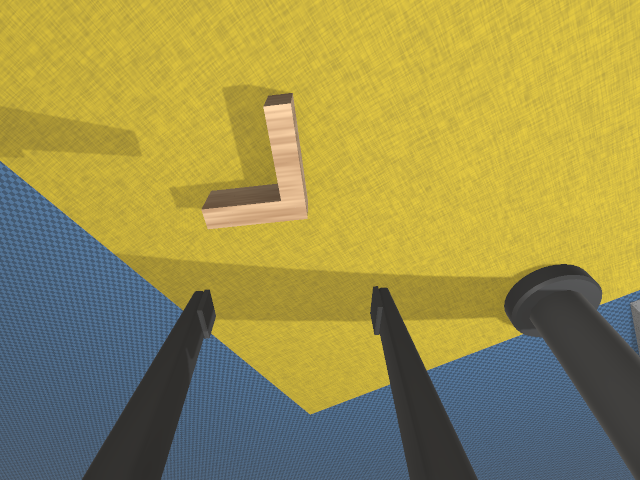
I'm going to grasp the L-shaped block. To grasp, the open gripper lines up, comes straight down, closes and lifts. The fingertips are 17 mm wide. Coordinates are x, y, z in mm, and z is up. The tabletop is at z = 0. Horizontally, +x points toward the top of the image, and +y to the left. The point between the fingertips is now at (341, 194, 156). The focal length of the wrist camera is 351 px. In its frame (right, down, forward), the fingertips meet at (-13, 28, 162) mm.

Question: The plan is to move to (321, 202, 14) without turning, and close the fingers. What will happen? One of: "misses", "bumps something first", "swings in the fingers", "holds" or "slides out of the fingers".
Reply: bumps something first
